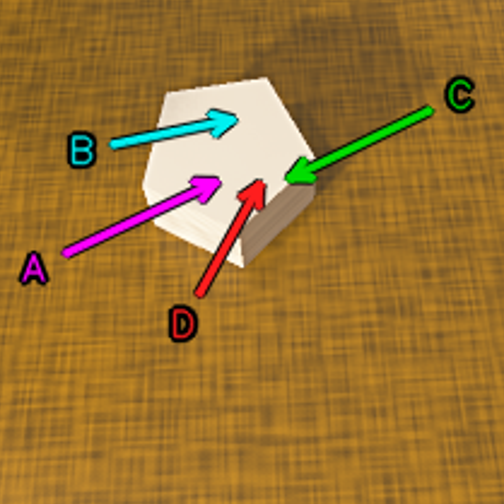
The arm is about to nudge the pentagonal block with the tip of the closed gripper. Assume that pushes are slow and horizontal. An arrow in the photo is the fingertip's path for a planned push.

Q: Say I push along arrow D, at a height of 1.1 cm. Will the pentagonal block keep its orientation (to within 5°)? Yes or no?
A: No
